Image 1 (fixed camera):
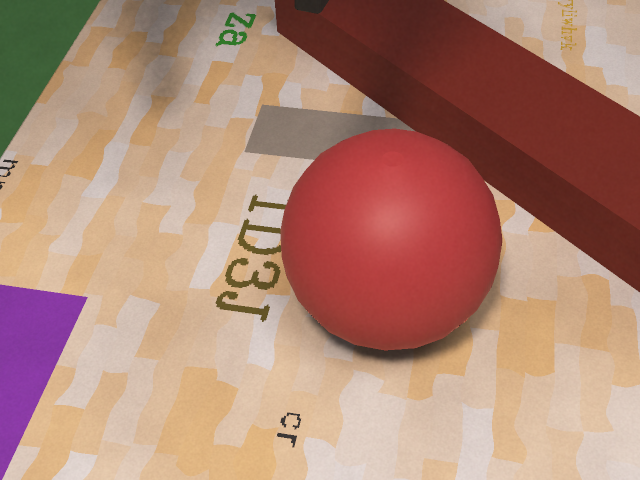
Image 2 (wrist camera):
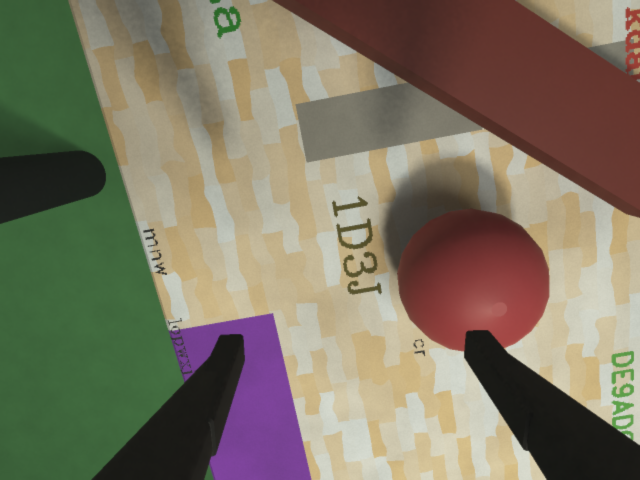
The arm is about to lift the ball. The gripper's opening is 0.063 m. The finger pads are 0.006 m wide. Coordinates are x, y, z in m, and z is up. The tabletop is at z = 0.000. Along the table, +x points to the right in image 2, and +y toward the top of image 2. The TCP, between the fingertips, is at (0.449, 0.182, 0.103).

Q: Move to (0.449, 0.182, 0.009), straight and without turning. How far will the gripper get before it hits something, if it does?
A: About 0.048 m

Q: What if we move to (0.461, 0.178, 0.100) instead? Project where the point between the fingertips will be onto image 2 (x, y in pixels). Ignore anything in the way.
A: (391, 351)

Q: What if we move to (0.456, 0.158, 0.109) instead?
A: (378, 430)
